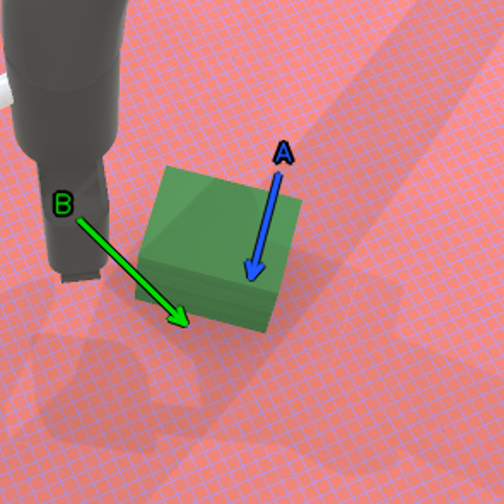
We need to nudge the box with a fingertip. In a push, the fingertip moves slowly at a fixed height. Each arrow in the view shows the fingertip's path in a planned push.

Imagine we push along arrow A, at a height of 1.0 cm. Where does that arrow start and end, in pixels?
From (278, 175) to (251, 277)

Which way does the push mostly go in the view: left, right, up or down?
down

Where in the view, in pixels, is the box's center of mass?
(216, 250)

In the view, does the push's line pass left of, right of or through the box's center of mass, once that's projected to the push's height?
Right of it

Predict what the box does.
It slides, and turns clockwise by about 55° (seen from above).
